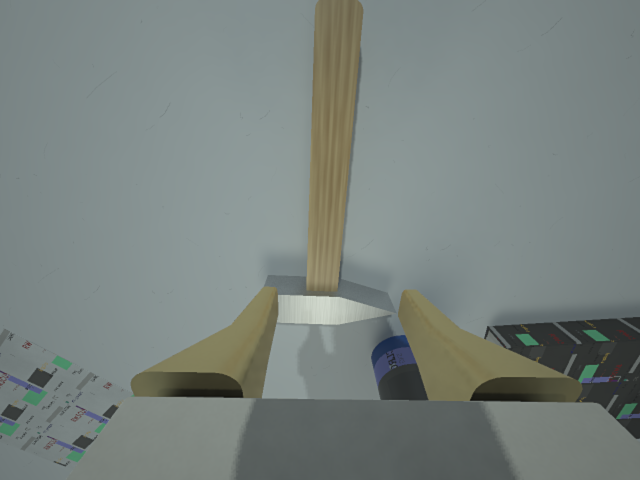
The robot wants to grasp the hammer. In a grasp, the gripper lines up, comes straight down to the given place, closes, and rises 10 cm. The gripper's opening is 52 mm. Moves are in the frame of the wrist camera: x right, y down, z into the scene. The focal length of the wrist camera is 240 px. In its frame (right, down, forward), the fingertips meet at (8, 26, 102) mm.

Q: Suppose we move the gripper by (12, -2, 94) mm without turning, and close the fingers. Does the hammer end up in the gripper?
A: No

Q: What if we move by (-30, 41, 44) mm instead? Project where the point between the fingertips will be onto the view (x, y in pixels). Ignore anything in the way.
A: (285, 350)

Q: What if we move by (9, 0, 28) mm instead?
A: (352, 288)

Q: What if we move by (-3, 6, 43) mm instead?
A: (328, 293)

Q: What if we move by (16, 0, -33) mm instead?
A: (402, 331)

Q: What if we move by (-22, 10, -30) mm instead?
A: (274, 361)

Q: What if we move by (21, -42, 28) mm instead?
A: (373, 210)

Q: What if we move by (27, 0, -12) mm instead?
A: (411, 310)

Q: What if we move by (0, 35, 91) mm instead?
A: (330, 316)
